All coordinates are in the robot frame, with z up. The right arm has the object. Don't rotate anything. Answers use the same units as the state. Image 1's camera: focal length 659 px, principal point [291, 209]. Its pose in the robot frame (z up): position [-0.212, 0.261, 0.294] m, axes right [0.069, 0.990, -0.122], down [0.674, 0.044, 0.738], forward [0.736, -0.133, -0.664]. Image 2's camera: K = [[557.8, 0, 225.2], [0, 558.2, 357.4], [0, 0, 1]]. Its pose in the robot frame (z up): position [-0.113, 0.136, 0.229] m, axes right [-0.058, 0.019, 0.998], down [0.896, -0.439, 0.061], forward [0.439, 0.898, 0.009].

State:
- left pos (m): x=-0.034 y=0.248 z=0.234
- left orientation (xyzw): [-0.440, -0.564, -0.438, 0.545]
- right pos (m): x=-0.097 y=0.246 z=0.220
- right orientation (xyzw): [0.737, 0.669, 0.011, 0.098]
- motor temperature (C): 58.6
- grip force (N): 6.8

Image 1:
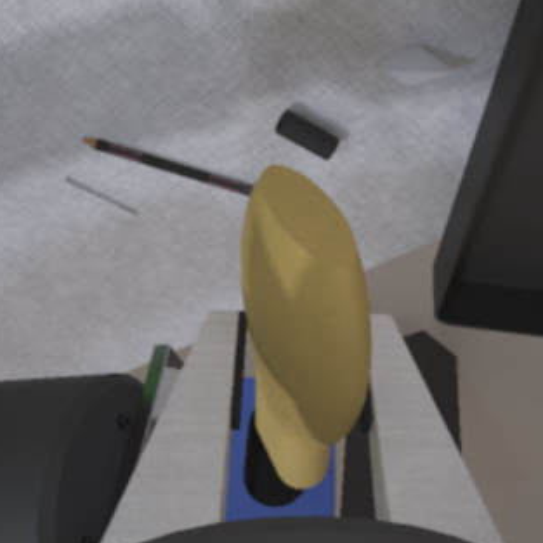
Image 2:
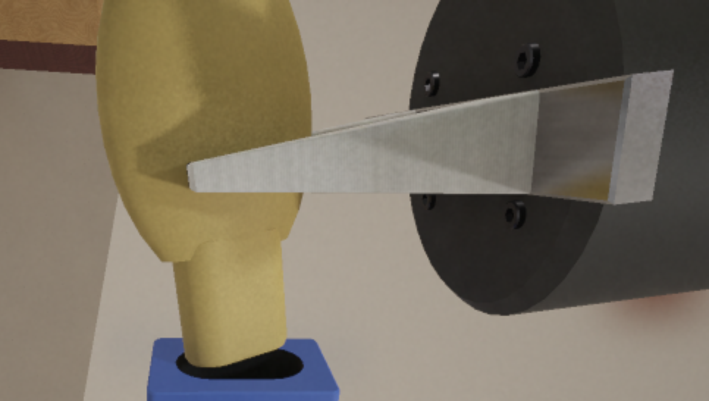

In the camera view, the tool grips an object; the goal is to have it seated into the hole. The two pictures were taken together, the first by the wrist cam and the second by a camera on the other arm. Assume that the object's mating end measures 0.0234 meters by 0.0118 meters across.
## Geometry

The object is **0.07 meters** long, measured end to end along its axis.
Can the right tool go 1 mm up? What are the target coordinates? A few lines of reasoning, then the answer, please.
Now at x=-0.097 y=0.246 z=0.220
Move by x=0.000 y=0.000 z=0.001
x: -0.097 + 0.000 = -0.097
y: 0.246 + 0.000 = 0.246
z: 0.220 + 0.001 = 0.221
=> x=-0.097 y=0.246 z=0.221
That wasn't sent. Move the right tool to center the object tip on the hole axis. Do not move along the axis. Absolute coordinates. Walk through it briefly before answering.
Now at x=-0.097 y=0.246 z=0.220
Move by x=0.000 y=-0.003 z=0.001
x: -0.097 + 0.000 = -0.097
y: 0.246 - 0.003 = 0.243
z: 0.220 + 0.001 = 0.221
=> x=-0.097 y=0.243 z=0.221
